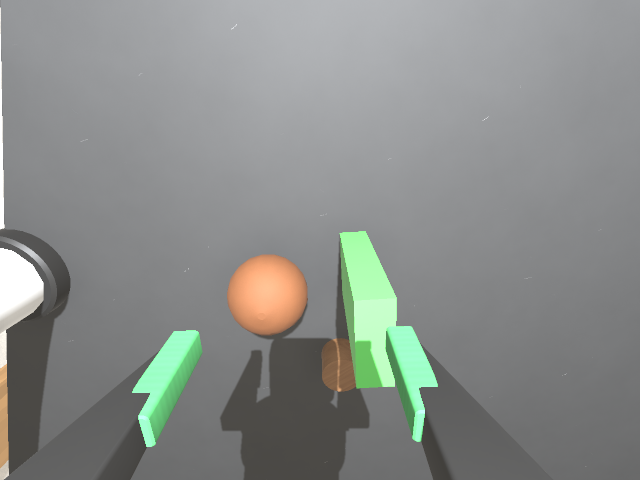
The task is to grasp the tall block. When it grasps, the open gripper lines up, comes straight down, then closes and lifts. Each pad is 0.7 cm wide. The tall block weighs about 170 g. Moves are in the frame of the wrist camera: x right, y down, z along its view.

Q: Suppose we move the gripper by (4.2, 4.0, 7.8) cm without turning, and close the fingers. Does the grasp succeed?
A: No.

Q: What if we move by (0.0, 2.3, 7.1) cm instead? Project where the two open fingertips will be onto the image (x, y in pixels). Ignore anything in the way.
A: (248, 341) and (359, 338)

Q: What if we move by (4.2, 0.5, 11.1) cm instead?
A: (321, 297) and (411, 295)

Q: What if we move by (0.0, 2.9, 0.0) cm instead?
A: (200, 426) and (385, 422)
